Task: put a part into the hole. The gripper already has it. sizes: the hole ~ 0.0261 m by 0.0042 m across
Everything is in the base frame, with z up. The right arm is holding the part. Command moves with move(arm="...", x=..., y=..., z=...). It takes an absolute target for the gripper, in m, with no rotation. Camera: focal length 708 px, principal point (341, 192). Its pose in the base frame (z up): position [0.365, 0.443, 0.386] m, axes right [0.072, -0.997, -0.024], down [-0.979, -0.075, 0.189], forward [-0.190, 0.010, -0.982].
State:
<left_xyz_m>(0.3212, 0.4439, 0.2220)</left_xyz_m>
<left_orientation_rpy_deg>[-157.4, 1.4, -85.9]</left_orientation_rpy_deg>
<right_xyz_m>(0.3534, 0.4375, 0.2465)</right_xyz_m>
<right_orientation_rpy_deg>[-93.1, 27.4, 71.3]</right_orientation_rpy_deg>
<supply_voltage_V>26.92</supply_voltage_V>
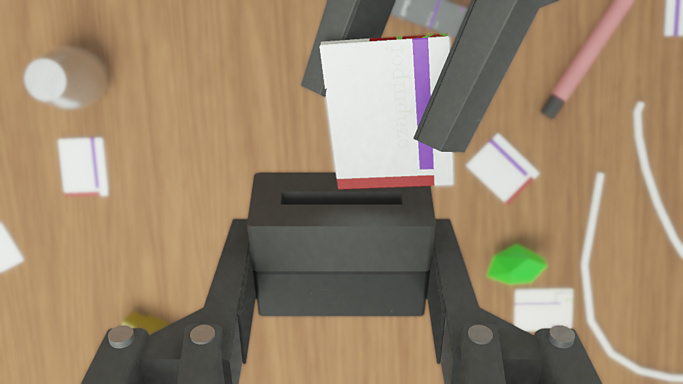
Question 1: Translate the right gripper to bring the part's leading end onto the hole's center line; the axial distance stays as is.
move(arm="right", x=0.3533, y=0.4489, z=0.2455)

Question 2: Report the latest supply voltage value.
26.92 V

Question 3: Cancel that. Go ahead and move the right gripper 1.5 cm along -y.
move(arm="right", x=0.3534, y=0.4225, z=0.2465)
